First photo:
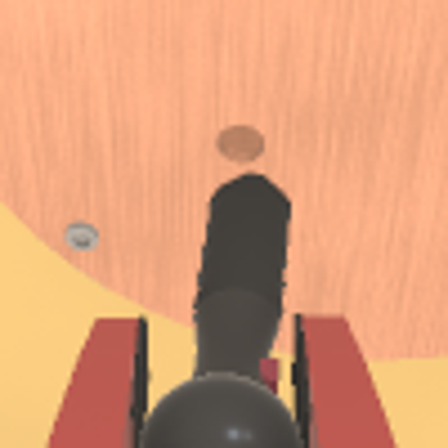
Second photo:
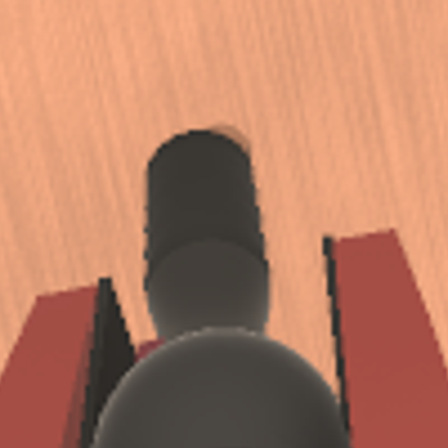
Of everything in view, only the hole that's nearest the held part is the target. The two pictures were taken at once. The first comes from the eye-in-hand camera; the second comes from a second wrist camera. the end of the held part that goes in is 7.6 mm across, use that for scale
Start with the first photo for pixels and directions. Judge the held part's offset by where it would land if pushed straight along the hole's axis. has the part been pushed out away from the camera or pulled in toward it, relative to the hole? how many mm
pushed out away from the camera, 2.5 mm
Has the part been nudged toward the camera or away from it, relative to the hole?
Away from it
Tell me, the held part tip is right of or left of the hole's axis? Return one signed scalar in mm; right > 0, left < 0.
2.7
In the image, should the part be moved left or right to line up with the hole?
Left
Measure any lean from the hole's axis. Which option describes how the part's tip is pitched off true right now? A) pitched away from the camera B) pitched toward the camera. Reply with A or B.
A
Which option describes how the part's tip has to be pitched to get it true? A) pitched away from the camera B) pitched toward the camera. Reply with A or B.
B
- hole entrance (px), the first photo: x=241, y=144
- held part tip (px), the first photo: x=252, y=191
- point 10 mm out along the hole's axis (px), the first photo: x=236, y=185
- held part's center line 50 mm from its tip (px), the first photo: x=224, y=420
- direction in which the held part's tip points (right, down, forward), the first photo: [0.11, -0.73, 0.68]
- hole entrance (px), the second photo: x=220, y=153
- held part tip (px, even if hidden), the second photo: x=197, y=161
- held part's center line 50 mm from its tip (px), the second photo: x=219, y=420
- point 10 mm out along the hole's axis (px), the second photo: x=223, y=183
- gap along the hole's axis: 8.1 mm
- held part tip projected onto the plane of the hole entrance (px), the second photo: x=196, y=138
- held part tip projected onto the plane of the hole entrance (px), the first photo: x=256, y=158
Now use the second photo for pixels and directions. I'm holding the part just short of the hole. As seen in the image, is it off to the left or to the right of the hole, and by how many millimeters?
To the left, 2.9 mm
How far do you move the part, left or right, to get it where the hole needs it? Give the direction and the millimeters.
2.9 mm right
